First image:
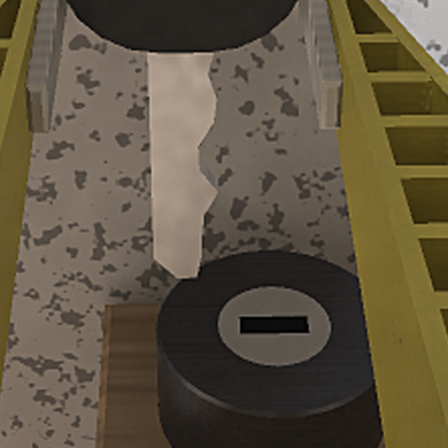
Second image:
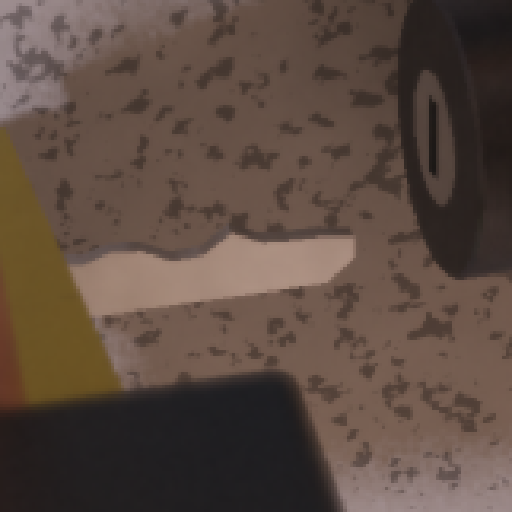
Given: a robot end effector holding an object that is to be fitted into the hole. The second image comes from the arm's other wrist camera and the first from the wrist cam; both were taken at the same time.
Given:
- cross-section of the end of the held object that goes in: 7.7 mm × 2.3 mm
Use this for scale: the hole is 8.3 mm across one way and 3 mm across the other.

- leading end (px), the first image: (186, 271)
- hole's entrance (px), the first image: (274, 325)
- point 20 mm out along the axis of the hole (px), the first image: (278, 193)
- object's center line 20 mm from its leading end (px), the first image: (184, 132)
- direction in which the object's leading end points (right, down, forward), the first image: [0.01, 0.87, 0.49]
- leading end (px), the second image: (351, 241)
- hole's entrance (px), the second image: (433, 138)
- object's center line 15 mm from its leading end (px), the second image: (208, 263)
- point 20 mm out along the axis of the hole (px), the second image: (233, 168)
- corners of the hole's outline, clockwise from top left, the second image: (429, 93), (438, 104), (438, 181), (429, 169)
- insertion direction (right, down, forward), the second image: [0.99, -0.14, -0.09]
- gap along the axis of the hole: 8.4 mm
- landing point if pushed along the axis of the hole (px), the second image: (433, 229)
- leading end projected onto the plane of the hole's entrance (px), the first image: (187, 324)

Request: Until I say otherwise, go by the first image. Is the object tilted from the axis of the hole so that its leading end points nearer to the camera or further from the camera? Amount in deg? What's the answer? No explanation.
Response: 0°

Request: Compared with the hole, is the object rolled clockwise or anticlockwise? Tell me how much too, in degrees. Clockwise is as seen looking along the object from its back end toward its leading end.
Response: 0°

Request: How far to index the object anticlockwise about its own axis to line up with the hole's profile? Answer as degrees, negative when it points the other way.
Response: 0

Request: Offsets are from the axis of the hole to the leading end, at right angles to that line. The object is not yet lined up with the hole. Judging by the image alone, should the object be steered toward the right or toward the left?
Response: Toward the right

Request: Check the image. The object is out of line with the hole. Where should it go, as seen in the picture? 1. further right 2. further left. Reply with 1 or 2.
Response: 1

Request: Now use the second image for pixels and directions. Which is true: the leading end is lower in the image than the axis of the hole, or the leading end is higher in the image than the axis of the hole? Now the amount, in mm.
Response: lower, 9.3 mm
